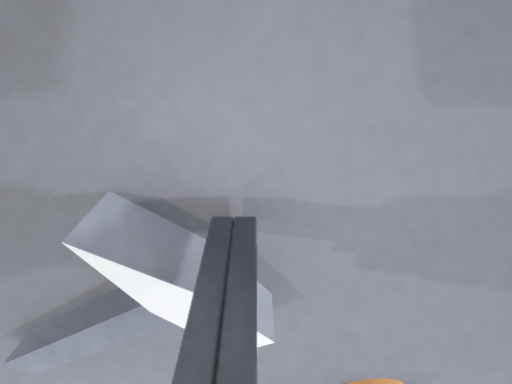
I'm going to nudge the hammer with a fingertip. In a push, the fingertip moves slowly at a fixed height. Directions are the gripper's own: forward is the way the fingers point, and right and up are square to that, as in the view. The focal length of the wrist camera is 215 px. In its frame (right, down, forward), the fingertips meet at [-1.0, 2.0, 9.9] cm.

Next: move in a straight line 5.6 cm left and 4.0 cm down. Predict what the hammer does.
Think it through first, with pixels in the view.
The push goes from [235, 234] to [141, 282].
In the view, it goes mostly left.
The center of mass is at [192, 294].
The push's line passes above the center of mass.
Pushing left, above the center of mass, turns it counterclockwise.
Answer: It slides, and turns counterclockwise by about 40° (seen from above).

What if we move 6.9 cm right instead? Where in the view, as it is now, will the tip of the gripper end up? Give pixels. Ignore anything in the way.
[384, 233]
